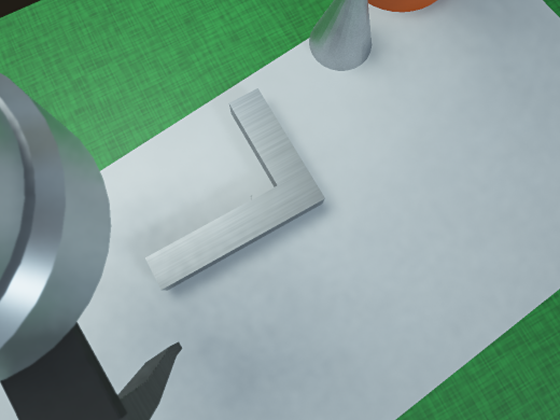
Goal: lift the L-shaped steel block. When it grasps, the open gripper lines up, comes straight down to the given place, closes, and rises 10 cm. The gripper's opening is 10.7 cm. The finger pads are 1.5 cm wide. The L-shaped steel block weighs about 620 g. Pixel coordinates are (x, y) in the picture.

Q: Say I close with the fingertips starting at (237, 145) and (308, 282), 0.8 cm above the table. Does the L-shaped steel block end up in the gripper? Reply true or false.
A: true
